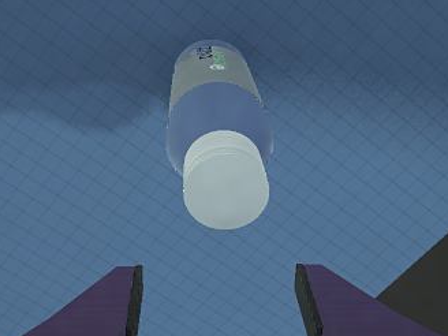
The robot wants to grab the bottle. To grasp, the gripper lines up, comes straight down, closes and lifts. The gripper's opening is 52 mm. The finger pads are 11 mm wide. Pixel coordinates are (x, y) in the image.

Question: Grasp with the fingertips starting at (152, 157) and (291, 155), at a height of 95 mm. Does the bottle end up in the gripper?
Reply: Yes
